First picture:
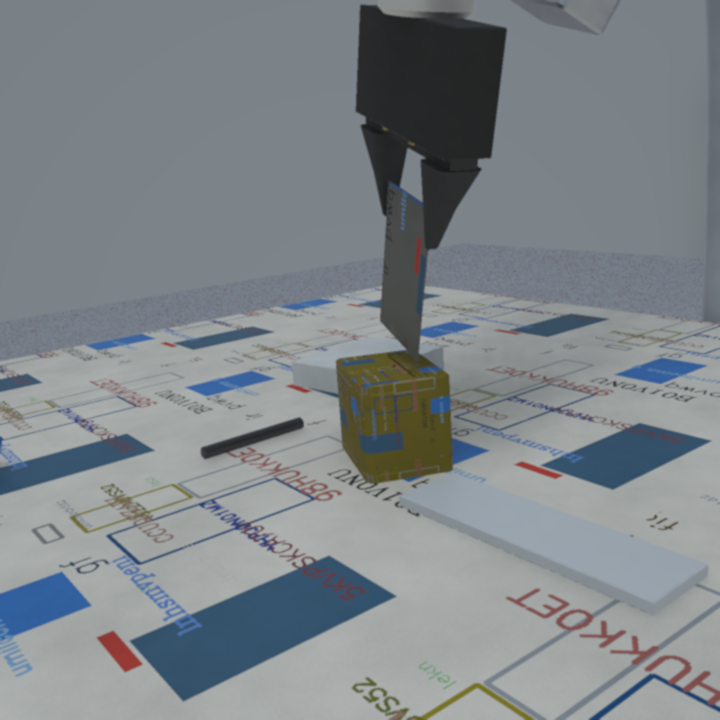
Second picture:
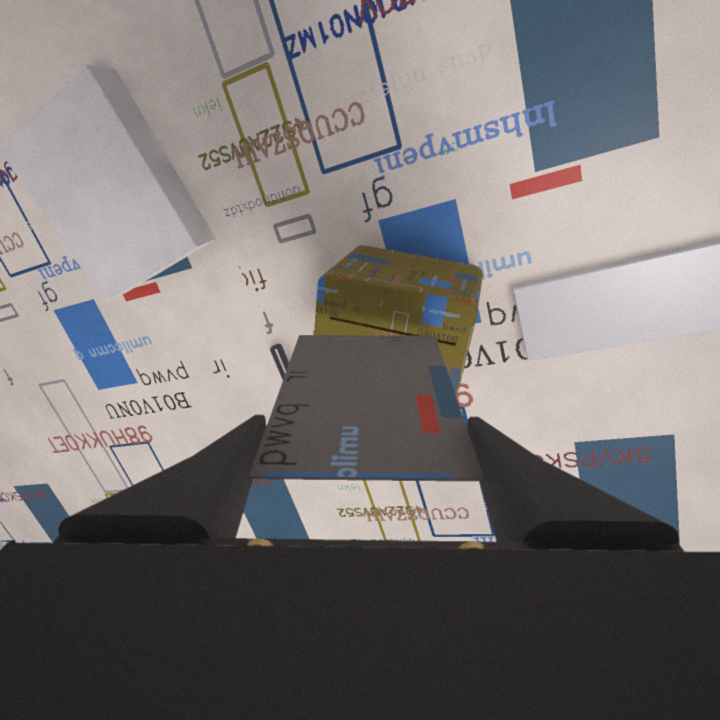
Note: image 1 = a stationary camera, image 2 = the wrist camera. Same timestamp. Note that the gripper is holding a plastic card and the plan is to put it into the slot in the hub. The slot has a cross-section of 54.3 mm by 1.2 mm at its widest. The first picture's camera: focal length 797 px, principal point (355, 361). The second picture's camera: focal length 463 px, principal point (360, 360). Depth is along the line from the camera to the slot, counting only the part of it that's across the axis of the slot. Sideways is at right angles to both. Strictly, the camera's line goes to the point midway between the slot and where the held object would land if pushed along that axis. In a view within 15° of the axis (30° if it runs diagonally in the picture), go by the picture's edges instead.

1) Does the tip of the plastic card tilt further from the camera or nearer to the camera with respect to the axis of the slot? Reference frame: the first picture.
Further
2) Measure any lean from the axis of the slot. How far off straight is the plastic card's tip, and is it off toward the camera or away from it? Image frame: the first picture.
13.0°, away from the camera
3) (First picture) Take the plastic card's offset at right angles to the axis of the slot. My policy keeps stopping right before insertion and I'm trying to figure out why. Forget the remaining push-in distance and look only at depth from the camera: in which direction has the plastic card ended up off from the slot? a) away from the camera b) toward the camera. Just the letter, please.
a
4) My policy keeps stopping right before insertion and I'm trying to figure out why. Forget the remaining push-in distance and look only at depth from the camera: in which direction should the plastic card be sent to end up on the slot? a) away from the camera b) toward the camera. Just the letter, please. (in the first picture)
b
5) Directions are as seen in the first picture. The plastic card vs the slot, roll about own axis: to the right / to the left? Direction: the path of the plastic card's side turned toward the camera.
Right
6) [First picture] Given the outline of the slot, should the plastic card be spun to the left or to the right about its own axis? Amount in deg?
Left, 6.6°
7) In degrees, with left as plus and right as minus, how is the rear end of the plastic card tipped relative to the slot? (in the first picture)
-6.8°
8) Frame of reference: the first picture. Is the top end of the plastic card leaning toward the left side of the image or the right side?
Right side
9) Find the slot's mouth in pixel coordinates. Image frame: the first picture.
(400, 365)
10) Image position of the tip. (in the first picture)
(398, 340)
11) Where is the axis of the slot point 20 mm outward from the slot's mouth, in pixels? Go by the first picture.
(398, 331)
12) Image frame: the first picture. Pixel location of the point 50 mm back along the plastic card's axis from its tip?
(404, 258)
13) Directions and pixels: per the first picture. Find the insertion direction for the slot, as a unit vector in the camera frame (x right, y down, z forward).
[0.07, 0.97, 0.25]
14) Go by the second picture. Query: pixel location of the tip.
(367, 336)
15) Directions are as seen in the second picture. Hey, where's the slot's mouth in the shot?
(391, 330)
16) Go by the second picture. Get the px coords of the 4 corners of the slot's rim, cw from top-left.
(332, 317), (453, 342), (452, 345), (332, 319)
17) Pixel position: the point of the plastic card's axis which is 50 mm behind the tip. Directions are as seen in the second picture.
(366, 400)
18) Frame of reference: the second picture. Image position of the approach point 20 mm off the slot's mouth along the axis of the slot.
(380, 350)
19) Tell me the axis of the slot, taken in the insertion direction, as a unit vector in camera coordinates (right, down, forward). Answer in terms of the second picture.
[0.27, -0.43, 0.86]
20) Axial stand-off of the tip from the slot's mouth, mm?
13.0 mm
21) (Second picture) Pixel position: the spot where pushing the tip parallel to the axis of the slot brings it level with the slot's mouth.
(374, 324)
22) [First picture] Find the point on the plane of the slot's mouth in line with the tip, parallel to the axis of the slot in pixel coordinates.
(399, 362)
